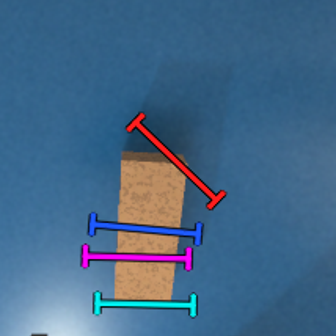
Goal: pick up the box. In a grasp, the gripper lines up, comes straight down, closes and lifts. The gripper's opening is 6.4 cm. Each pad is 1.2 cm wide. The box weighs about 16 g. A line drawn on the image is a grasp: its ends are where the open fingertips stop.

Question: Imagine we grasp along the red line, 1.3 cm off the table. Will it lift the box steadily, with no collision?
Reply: No.
